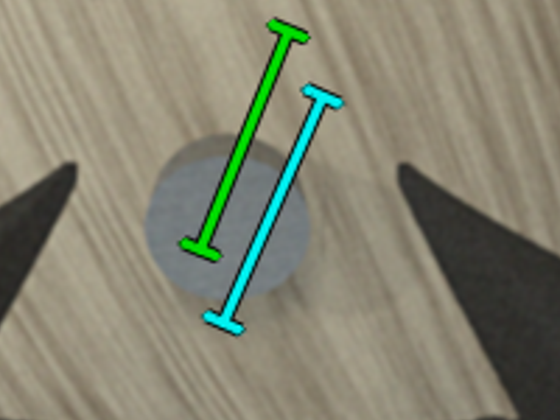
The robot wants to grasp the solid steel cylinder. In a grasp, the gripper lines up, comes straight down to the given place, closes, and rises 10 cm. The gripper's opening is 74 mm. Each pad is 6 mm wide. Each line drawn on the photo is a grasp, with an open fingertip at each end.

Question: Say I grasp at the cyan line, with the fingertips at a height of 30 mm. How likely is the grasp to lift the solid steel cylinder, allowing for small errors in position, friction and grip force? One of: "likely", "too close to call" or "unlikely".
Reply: unlikely
